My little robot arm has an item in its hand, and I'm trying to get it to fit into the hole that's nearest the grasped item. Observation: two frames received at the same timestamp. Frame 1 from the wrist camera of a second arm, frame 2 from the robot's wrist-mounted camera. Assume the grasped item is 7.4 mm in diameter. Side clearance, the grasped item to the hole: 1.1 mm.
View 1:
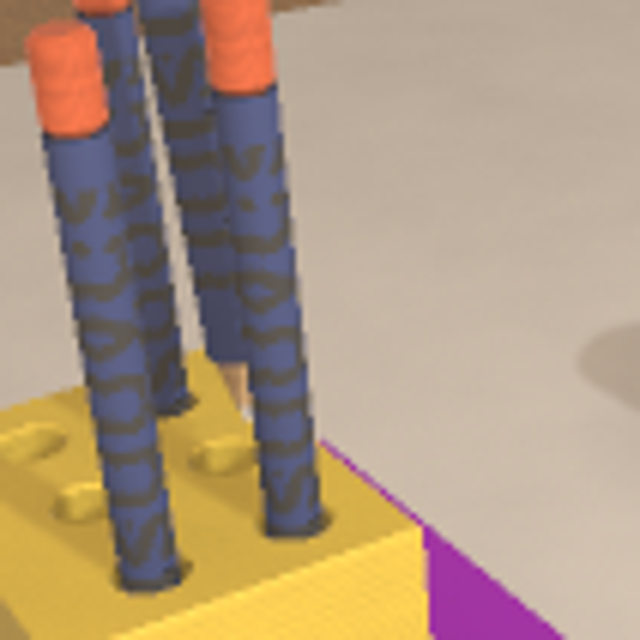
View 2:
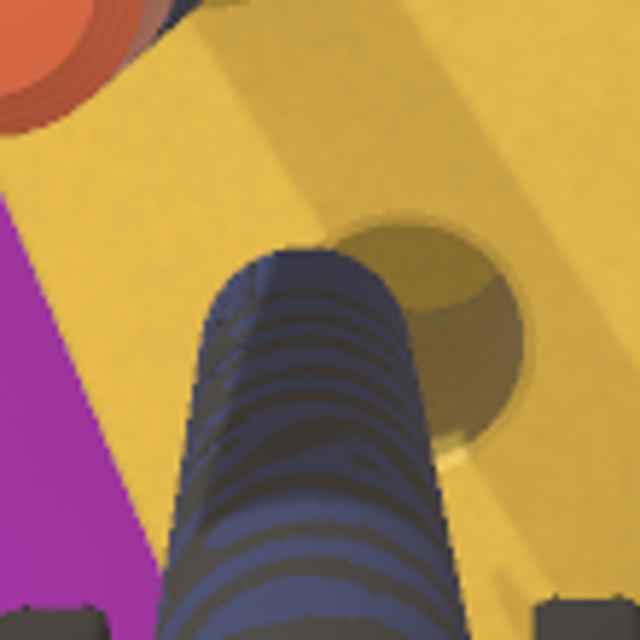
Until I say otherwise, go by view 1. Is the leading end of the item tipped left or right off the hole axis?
Right
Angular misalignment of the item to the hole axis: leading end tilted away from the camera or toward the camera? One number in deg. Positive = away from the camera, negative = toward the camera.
0
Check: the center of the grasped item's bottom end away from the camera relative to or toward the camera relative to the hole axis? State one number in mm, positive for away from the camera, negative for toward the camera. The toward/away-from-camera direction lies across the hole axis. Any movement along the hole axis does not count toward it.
-2
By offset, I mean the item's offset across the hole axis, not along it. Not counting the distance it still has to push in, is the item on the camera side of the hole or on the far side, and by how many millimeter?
On the camera side, 2 mm.
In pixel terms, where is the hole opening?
(225, 457)
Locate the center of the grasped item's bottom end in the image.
(247, 420)
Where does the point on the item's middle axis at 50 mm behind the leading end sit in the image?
(178, 54)
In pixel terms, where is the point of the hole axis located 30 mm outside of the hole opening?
(197, 253)
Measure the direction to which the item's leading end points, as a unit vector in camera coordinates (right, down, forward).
[0.12, 0.83, 0.55]
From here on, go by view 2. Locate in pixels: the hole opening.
(403, 344)
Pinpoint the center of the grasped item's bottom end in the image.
(304, 309)
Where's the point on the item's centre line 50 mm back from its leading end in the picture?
(310, 594)
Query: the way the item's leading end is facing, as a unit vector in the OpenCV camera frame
[-0.07, -0.05, 1.00]
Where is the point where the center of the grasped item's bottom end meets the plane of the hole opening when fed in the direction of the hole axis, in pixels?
(312, 285)
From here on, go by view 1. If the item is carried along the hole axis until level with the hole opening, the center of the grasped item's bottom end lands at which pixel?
(253, 462)
